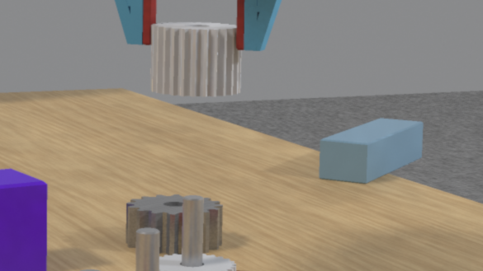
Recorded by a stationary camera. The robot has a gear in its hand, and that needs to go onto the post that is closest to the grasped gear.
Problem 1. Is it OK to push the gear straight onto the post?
Yes. It's lined up and straight, so slide it straight on.
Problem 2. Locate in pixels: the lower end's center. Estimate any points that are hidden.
[195, 90]
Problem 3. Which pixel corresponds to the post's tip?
[193, 197]
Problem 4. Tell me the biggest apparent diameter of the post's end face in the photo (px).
21 px
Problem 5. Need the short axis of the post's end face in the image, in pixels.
4 px
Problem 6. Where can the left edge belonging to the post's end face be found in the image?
[182, 196]
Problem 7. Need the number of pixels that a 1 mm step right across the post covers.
4.0
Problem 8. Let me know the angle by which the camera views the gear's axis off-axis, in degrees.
83°
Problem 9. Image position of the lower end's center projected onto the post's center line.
[195, 90]
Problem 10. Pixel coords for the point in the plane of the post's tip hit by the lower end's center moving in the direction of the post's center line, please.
[193, 196]
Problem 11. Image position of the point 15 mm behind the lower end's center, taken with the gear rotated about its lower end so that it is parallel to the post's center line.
[196, 30]
